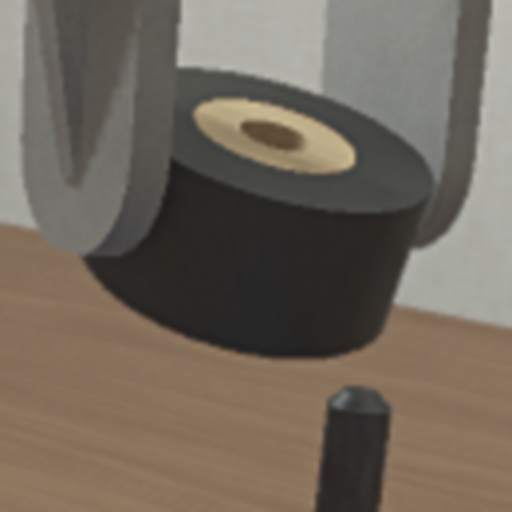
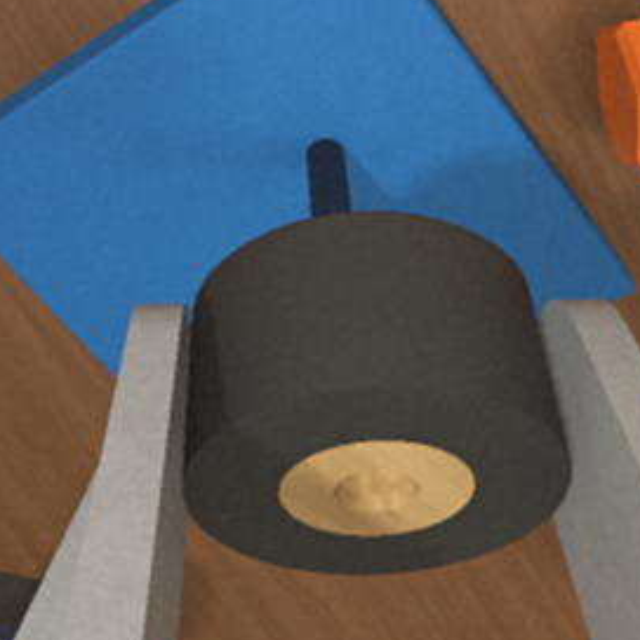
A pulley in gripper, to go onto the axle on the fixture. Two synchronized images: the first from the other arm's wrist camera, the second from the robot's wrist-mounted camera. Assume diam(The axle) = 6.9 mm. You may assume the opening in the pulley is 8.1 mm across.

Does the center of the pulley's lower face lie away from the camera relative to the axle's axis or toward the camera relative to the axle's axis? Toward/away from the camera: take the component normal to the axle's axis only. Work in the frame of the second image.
Toward

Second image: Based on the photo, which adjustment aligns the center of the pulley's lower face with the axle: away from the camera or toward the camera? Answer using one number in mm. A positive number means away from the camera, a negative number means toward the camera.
24.9

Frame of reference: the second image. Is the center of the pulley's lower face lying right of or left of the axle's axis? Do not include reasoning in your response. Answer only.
Right

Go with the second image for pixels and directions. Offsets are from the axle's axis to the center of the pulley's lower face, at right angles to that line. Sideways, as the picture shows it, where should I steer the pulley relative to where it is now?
Further left

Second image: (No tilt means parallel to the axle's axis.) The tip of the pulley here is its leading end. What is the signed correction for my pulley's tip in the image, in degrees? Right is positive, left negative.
-2°

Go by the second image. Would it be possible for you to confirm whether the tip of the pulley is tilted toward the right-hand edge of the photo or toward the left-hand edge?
It is tilted toward the right-hand edge.

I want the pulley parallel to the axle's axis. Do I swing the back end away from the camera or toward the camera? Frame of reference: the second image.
Toward

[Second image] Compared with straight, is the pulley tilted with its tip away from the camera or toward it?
It's tilted with its tip toward the camera.
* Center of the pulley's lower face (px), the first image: (230, 281)
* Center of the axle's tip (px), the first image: (361, 391)
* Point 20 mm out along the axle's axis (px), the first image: (385, 201)
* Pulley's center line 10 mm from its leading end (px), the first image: (254, 203)
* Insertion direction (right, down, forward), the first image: [-0.10, 0.98, 0.18]
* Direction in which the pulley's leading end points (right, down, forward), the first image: [-0.25, 0.88, 0.41]
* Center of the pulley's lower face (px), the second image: (360, 312)
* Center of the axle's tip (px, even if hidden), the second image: (355, 445)
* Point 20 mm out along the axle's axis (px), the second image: (372, 605)
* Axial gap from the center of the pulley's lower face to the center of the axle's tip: 6.1 mm
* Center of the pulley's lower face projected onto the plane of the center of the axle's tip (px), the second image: (355, 274)
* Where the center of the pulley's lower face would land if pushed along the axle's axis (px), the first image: (225, 333)

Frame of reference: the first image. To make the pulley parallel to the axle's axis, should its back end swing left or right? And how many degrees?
Left, 10°

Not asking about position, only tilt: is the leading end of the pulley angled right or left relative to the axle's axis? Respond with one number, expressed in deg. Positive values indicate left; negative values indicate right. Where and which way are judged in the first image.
10

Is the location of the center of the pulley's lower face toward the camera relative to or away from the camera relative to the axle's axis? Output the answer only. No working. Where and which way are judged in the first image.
Away

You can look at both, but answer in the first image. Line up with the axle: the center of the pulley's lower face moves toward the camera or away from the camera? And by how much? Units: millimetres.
Toward, 19.7 mm

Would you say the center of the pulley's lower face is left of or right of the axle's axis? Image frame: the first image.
Left

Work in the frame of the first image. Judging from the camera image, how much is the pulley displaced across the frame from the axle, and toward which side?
15.5 mm toward the left
